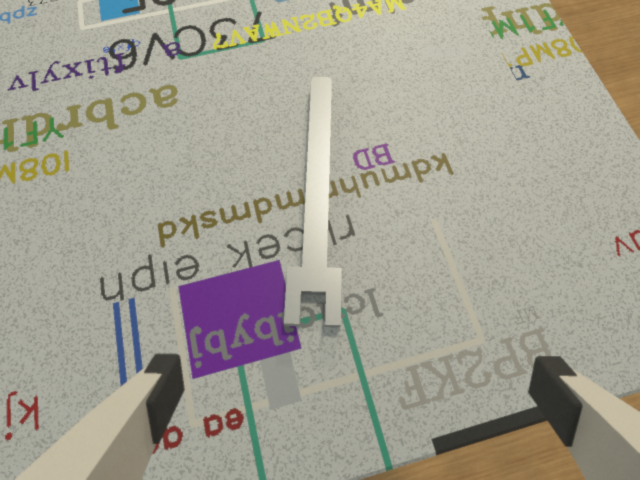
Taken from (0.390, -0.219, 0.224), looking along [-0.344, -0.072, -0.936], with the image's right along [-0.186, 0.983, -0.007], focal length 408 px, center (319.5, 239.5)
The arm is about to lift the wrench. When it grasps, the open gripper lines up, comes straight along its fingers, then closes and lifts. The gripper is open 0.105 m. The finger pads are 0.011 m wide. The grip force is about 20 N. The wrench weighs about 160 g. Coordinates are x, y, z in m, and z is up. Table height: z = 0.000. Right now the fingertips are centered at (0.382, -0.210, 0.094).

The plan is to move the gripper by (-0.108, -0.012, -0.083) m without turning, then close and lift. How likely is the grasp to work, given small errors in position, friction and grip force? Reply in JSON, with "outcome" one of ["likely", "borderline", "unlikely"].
{"outcome": "borderline"}
